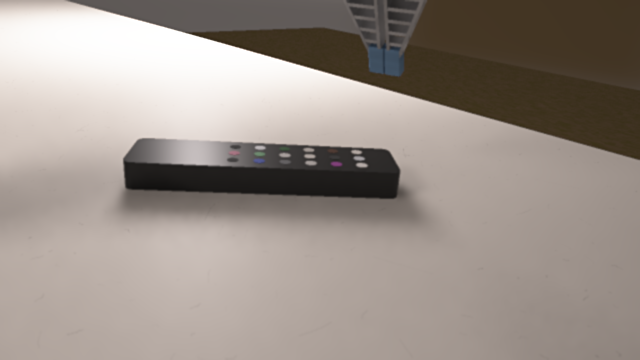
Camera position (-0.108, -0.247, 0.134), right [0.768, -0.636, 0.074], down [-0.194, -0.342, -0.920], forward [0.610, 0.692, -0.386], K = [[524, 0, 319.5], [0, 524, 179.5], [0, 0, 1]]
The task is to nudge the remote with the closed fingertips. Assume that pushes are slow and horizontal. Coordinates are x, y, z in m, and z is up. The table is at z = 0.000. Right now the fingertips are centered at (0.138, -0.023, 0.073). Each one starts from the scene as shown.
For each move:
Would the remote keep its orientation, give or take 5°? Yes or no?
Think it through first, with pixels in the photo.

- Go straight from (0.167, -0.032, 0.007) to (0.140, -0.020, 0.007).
Center of mass: (265, 167)
Path: (413, 164) to (373, 166)
The line of the push goes through the center of mass.
That leaves almost no lever to turn it.
Answer: Yes

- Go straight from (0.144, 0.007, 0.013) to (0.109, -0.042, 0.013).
Center of mass: (265, 167)
Path: (352, 146) to (365, 179)
Looking along the push, its line passes 0.061 m left of the center of mass.
Pushing on the left turns it clockwise.
Answer: No
